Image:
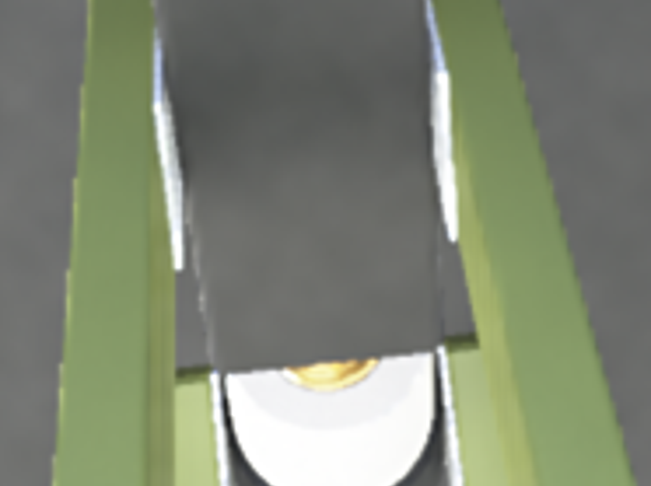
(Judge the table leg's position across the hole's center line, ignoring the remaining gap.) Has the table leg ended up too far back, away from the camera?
No
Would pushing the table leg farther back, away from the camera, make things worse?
No
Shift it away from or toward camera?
Away
